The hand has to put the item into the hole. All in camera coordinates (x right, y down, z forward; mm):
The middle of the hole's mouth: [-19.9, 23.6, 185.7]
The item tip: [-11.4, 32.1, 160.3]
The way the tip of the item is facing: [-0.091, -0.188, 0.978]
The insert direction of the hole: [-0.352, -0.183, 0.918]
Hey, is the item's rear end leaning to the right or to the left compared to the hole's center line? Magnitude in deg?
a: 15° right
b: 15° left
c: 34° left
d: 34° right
b

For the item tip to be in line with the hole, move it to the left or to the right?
right

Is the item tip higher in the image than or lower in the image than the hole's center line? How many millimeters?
lower, 3.4 mm
